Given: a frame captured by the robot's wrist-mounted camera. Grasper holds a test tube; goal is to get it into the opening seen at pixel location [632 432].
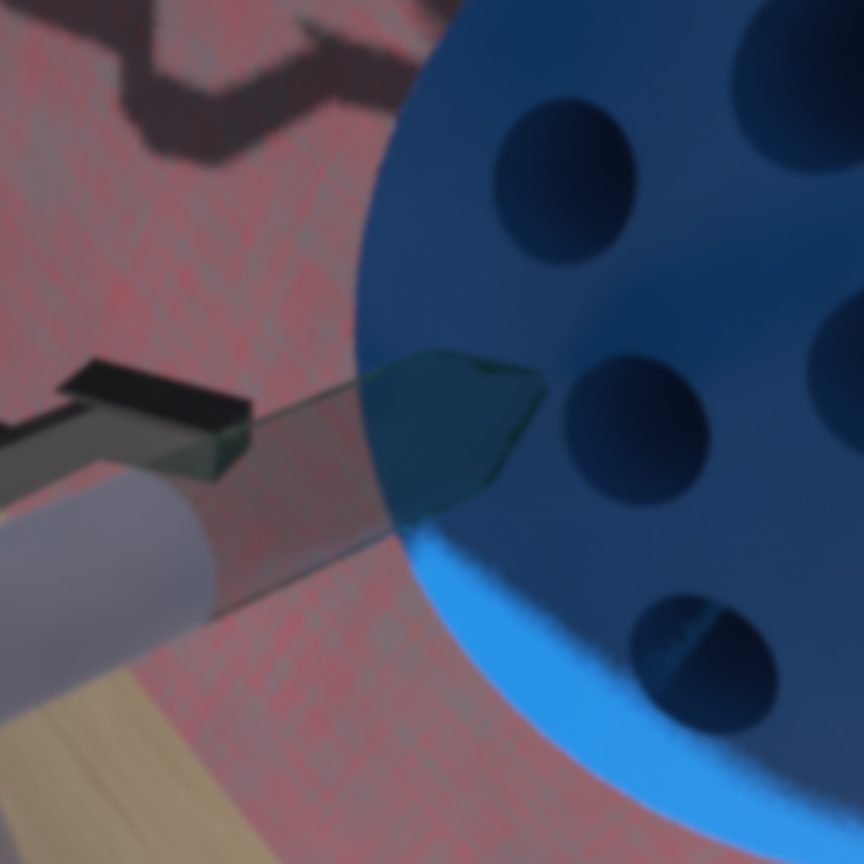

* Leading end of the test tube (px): (532, 385)
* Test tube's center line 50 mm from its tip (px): (185, 540)
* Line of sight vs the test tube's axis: 39.7°
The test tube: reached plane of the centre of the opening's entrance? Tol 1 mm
No
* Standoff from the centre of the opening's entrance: 3.7 mm
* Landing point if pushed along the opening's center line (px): (554, 376)
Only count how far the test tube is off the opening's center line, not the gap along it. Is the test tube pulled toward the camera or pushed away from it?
pushed
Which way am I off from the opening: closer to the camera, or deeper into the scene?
Deeper into the scene.
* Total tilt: 0.0°
